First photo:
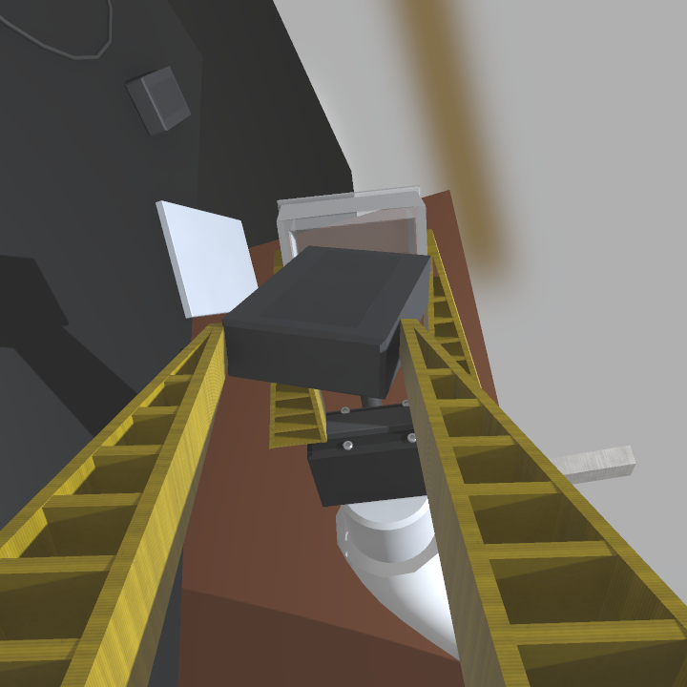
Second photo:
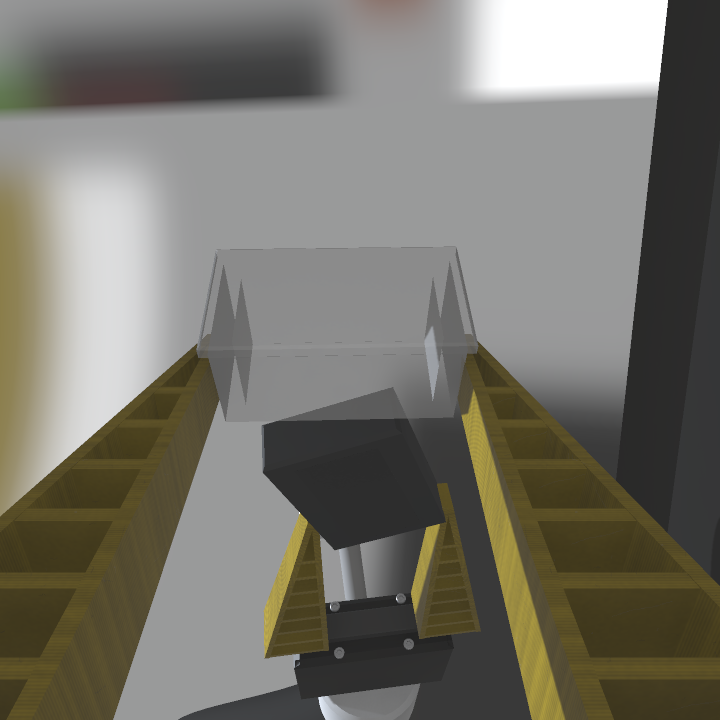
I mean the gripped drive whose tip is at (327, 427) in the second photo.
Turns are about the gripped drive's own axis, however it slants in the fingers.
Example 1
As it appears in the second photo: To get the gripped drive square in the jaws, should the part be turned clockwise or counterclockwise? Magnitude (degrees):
0°

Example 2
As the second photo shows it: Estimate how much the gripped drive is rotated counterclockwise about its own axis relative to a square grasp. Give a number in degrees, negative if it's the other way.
0
